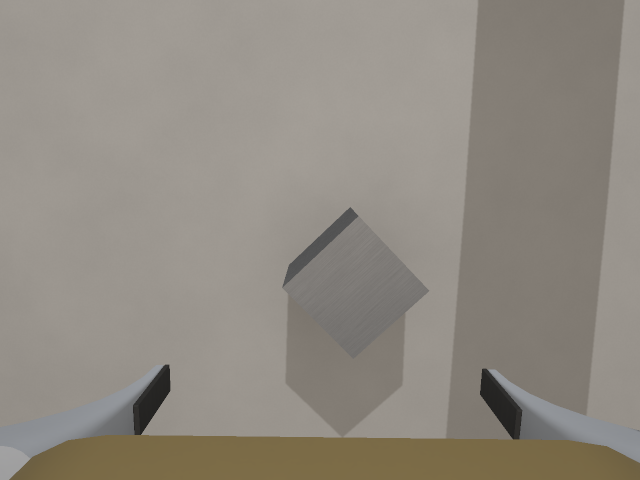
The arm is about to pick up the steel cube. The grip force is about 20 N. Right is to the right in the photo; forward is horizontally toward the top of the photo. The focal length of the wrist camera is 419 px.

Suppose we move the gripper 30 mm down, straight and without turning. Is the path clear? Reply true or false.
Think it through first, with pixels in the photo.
Path of the gripper's tip: [326, 379] to [324, 339]
Height above the table: 85 mm to 55 mm
Nothing is in the way.
Answer: true
